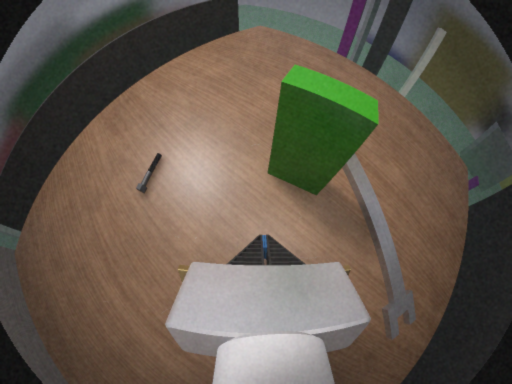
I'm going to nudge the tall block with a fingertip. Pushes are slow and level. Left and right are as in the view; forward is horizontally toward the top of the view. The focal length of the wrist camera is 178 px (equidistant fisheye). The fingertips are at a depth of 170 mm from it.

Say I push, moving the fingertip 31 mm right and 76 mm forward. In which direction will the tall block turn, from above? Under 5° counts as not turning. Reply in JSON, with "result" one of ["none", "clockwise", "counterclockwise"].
{"result": "clockwise"}

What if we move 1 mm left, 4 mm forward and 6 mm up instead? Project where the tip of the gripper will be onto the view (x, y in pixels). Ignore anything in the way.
[262, 235]
